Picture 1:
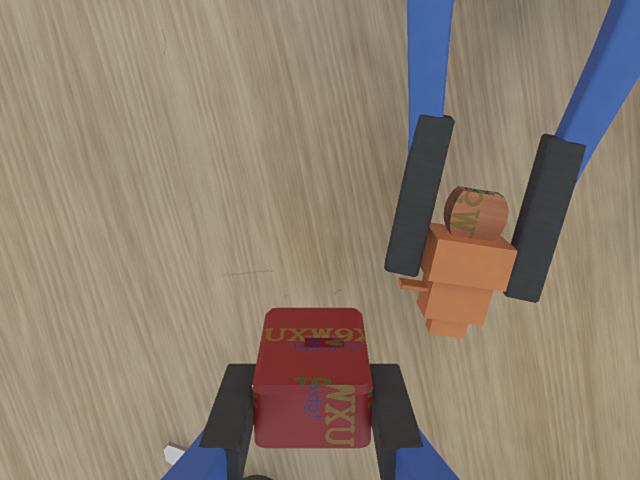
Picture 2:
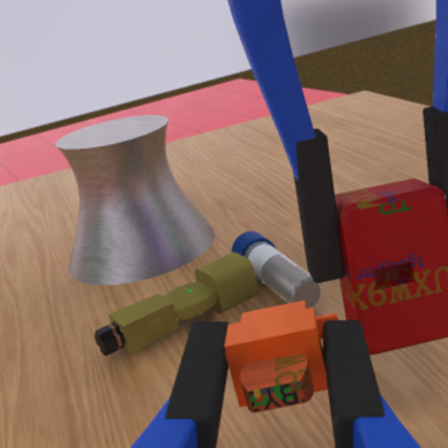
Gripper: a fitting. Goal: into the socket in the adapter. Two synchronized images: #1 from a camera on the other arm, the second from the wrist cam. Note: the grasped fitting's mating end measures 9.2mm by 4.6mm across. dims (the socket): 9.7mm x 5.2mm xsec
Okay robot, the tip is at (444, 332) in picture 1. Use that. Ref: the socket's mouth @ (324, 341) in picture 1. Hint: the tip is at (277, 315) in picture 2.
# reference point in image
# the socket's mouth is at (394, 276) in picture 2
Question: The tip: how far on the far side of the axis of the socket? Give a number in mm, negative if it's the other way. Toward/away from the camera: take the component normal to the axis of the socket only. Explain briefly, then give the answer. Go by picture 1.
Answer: Picture 1: tip at (444, 332), socket at (324, 341)
Picture 2: tip at (277, 315), socket at (394, 276)
Let g be the gap along the axis, d the offset away from picture 1's camera, and s the offset to the right in picture 1
s ≈ 29.8 mm
In picture 1 it looks 2.4 mm out along the axis: 0.86 g + 0.51 d - 0.06 s = 2.4
In picture 2 it looks 25.7 mm across the axis (down is positive): 0.71 d + 0.71 s = 25.7
Solving: g = 1.1 mm, d = 6.4 mm
Answer: 6.4

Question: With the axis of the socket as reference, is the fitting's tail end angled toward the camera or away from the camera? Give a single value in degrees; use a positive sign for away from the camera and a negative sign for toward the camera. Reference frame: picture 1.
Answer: 4

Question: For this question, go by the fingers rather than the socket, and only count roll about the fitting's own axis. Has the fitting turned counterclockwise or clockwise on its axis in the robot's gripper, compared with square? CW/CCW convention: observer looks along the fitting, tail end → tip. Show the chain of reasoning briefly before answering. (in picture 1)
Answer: Across its tip, its midline runs from (427, 330) to (460, 334)
Square in the fingers, that would run from (427, 328) to (461, 336)
So it's rolled about 12° counterclockwise
Answer: Counterclockwise

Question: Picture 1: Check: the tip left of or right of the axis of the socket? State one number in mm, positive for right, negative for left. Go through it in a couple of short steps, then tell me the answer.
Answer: Tip at (444, 332), socket at (324, 341)
Gap along the axis ≈ 1.0 mm
Pushed straight in, it lands at (443, 335)
Its miss has a component of 119.3 px right
Scale that way ≈ 4.0 px/mm
Offset = 119.3 / 4.0 = 29.8 mm
Answer: 29.8

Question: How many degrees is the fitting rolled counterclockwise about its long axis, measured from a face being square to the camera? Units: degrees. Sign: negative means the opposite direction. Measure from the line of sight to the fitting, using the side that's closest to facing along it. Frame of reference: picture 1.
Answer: 21

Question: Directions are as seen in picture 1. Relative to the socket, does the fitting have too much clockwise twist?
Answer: No.
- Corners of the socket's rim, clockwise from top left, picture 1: (305, 336), (343, 336), (344, 346), (304, 346)
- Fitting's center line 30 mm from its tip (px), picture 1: (473, 220)
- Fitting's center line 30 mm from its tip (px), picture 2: (276, 377)
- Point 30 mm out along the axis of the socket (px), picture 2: (441, 318)
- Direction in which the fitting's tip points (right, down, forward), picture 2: [0.00, -0.21, 0.98]
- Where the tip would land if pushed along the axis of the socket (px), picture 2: (277, 313)

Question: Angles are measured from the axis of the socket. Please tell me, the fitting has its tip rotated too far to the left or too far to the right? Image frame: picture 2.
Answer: Too far to the right.

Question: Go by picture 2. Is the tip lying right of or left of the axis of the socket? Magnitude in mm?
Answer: Left, 29.5 mm
